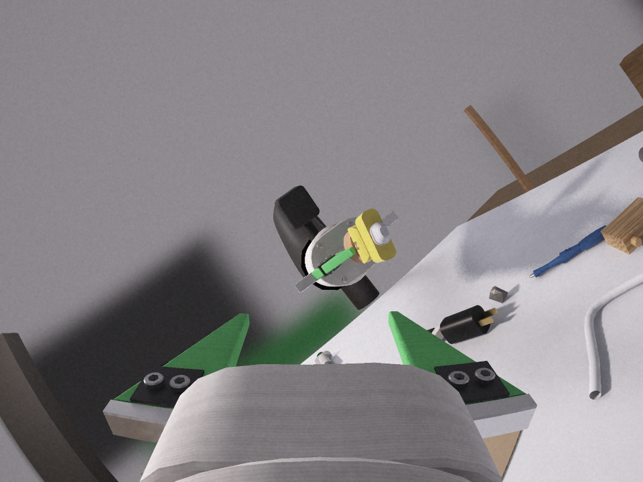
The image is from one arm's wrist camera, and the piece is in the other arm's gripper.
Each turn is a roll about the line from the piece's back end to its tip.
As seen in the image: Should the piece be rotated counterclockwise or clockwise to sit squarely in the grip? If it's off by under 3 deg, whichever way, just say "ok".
counterclockwise
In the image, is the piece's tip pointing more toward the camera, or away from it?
toward
